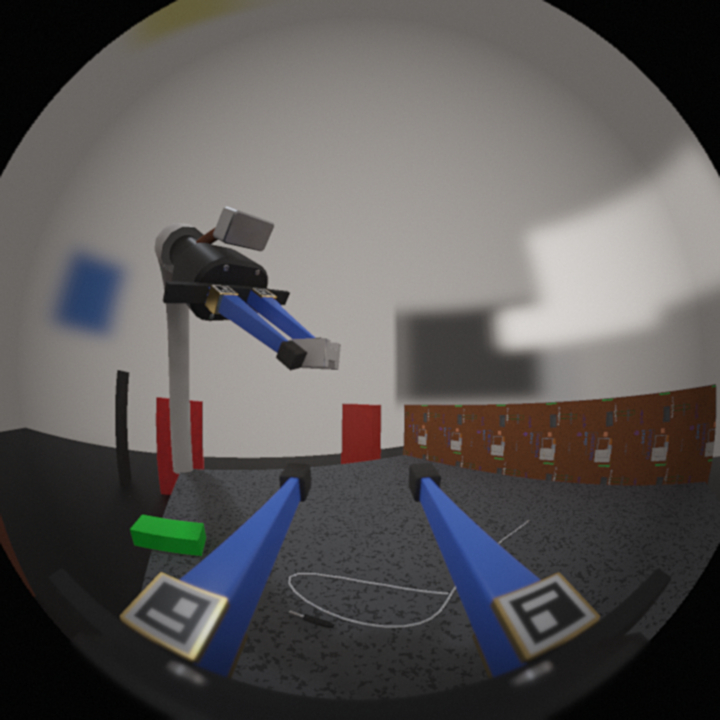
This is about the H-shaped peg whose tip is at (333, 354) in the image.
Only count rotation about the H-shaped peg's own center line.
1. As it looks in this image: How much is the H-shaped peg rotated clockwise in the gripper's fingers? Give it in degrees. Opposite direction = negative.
16
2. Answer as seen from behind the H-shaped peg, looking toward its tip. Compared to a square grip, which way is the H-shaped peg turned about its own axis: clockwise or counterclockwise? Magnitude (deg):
16 degrees counterclockwise
